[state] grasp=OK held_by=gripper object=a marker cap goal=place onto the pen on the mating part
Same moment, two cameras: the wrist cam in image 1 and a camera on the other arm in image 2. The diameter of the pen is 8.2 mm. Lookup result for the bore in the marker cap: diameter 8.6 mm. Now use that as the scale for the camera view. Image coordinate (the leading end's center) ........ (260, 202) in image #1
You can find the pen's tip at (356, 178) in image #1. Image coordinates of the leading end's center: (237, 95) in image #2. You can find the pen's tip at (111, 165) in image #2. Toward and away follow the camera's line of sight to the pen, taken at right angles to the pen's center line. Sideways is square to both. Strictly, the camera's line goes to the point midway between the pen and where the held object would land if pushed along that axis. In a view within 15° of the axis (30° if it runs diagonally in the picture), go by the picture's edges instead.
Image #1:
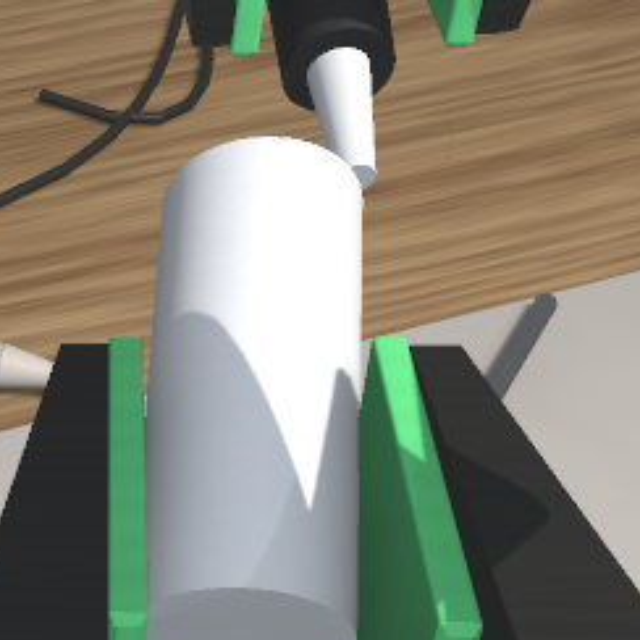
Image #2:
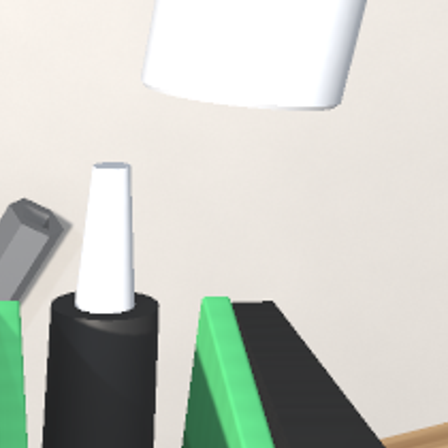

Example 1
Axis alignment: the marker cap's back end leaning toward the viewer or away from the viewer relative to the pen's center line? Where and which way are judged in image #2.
away

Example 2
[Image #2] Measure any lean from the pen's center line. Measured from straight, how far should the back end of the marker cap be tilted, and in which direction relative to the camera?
2.1°, toward the camera

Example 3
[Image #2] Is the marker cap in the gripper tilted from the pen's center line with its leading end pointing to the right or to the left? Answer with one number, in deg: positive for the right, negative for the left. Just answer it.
-7.3

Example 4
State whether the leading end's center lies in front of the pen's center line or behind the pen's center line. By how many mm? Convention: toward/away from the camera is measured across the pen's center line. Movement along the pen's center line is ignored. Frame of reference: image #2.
in front, 2.3 mm

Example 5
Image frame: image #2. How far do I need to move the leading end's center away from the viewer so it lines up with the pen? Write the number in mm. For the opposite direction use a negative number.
+2.3
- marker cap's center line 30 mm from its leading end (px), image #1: (240, 638)
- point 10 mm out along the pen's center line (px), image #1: (376, 302)
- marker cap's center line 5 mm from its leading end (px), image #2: (256, 8)
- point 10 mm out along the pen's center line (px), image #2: (120, 3)
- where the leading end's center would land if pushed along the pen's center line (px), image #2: (230, 172)
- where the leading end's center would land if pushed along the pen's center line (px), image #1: (253, 145)
